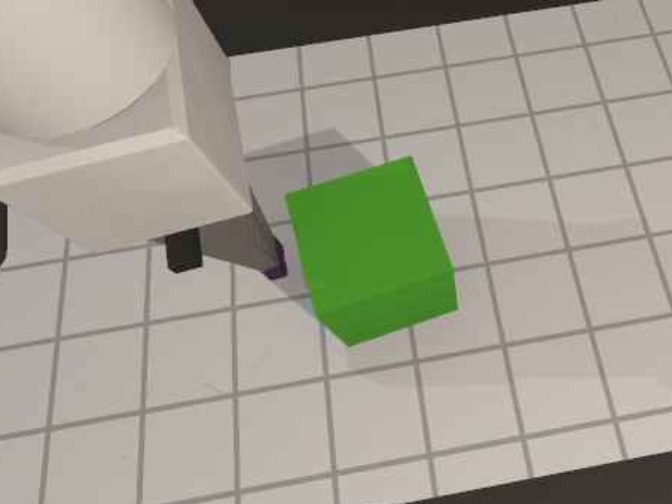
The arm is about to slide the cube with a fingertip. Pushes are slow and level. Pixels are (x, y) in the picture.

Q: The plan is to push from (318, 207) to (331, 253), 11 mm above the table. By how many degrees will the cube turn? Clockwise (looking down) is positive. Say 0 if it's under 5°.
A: -24

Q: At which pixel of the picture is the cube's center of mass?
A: (378, 256)
